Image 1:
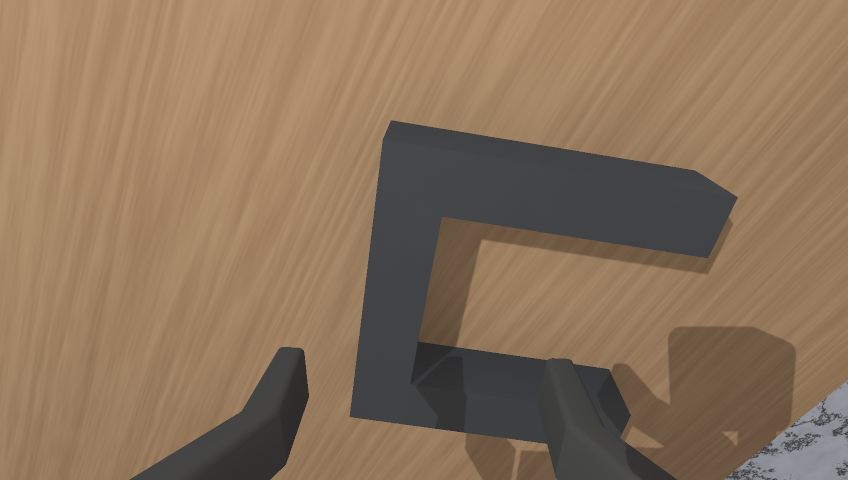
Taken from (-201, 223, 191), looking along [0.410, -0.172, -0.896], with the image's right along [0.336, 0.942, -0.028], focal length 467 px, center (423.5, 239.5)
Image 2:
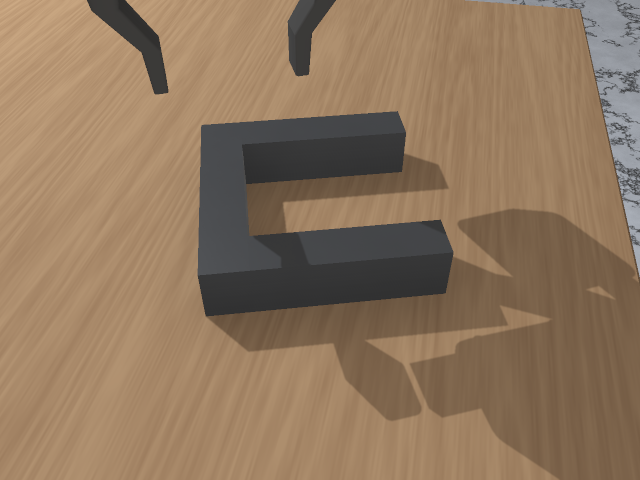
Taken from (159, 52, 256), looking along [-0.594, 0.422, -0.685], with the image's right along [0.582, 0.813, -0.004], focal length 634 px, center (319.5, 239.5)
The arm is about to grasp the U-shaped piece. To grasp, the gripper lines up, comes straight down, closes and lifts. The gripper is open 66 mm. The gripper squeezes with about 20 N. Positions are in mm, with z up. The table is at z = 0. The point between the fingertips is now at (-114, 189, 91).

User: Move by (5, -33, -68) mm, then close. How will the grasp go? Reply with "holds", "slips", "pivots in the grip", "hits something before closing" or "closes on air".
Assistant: holds
